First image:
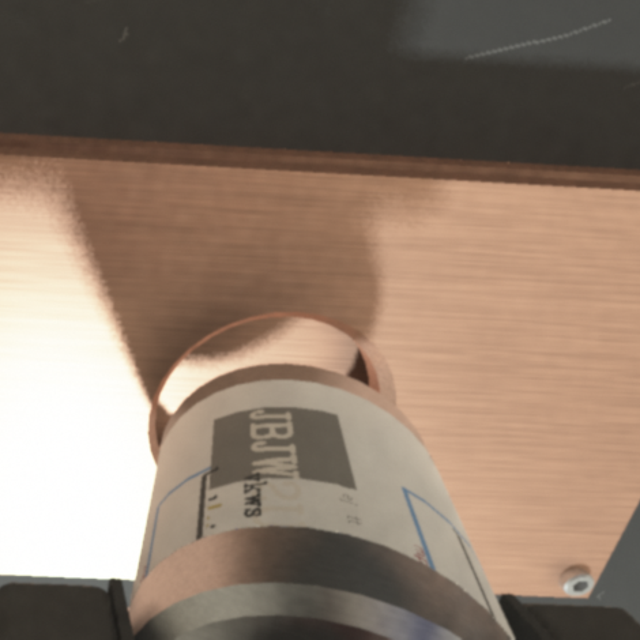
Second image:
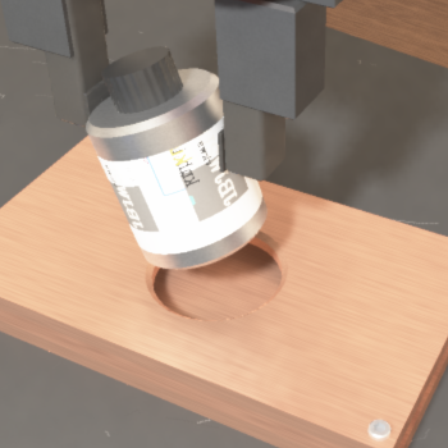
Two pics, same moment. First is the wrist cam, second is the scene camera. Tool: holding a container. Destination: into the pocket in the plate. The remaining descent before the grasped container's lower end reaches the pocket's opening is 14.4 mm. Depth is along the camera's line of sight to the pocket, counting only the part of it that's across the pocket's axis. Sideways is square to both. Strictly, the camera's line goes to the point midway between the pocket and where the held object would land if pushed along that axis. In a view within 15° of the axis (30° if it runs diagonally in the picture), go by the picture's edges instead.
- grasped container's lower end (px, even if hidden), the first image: [287, 469]
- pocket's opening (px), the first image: [270, 422]
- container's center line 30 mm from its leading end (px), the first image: [301, 605]
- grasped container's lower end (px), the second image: [207, 234]
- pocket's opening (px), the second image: [217, 268]
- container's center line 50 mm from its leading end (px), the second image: [151, 101]
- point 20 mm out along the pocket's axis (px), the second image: [213, 224]
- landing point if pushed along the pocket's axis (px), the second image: [210, 265]
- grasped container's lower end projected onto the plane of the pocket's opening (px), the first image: [256, 419]
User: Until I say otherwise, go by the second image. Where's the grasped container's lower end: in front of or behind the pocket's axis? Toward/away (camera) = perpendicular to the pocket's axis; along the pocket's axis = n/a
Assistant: behind
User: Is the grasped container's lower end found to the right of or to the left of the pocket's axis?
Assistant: left
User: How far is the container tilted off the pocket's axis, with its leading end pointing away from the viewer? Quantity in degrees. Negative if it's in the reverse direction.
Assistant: -13
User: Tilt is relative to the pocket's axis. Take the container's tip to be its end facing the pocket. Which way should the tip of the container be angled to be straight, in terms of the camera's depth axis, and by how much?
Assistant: Away from the camera, 13°
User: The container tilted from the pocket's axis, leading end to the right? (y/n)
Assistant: yes
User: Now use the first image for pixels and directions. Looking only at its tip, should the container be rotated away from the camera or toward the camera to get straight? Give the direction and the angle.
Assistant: Toward the camera, 13°
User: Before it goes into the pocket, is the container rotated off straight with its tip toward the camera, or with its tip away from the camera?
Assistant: It's rotated with its tip away from the camera.
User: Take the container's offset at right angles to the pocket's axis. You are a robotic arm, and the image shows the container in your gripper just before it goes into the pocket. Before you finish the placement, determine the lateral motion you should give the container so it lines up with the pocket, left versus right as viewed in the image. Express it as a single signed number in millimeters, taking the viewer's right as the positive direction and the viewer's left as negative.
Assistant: +2.1 mm
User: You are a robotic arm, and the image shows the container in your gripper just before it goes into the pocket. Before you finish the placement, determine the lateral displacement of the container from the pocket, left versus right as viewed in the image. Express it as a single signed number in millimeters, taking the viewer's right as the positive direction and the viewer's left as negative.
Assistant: -2.1 mm
